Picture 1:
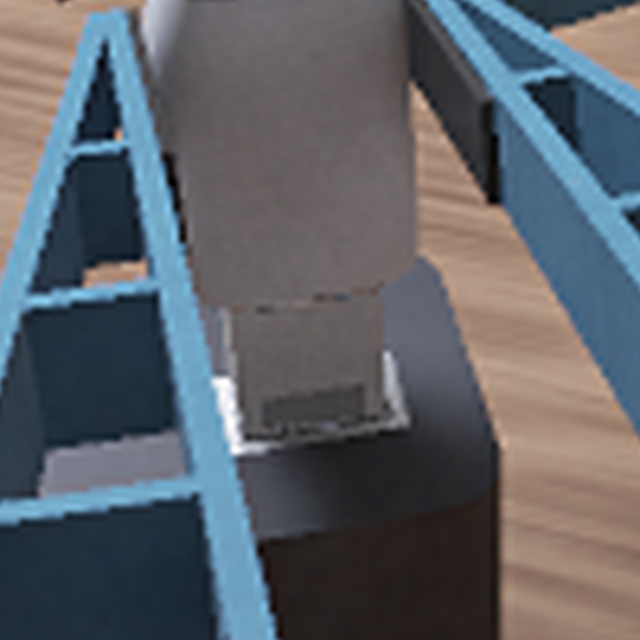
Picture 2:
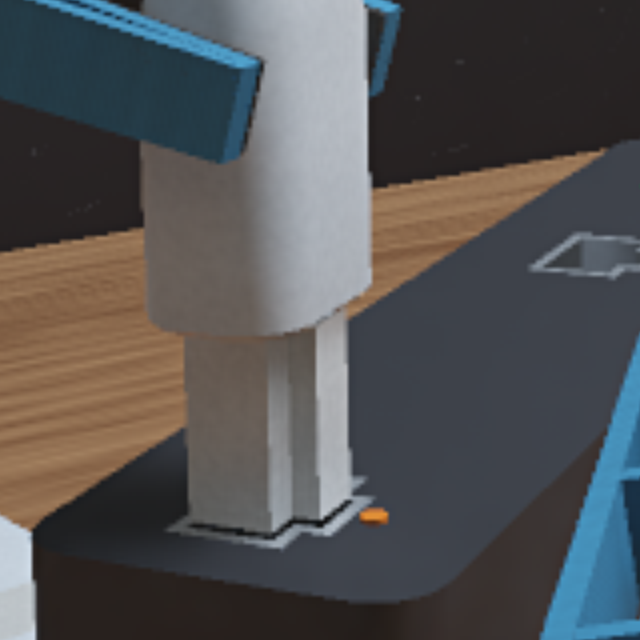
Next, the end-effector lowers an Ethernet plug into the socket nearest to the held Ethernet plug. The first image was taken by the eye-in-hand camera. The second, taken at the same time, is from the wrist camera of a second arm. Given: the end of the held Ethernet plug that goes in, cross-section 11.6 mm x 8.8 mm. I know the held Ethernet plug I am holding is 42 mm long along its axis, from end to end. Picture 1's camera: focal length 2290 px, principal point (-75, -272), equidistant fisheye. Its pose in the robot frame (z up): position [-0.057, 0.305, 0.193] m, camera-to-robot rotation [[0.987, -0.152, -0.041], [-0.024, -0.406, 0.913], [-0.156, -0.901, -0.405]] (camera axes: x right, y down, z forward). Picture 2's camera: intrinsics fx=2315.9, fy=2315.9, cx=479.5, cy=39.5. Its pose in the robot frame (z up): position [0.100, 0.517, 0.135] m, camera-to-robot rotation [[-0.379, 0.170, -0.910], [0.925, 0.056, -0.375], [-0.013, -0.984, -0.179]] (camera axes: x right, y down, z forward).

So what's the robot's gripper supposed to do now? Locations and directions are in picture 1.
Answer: It's lined up and straight, so push it straight in.
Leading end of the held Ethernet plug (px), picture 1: (308, 402)
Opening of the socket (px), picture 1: (310, 402)
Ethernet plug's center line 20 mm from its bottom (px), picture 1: (291, 201)
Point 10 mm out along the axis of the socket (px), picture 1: (302, 305)
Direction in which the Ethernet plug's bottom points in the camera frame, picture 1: [0.16, 0.90, 0.40]
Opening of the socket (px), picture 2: (268, 504)
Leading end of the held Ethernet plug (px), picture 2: (268, 501)
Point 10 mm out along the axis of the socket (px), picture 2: (264, 374)
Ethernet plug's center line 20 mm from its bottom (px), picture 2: (260, 238)
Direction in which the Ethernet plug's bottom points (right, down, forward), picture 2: [0.01, 0.98, 0.18]
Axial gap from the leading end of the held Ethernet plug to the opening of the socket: 0.2 mm
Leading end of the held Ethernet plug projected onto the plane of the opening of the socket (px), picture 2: (268, 503)
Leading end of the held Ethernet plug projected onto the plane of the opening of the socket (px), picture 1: (308, 403)
